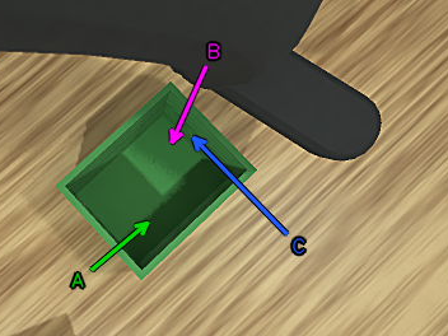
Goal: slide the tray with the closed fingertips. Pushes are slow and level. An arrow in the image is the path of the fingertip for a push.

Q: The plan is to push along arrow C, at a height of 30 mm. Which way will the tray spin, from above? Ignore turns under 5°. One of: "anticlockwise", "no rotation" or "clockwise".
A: anticlockwise
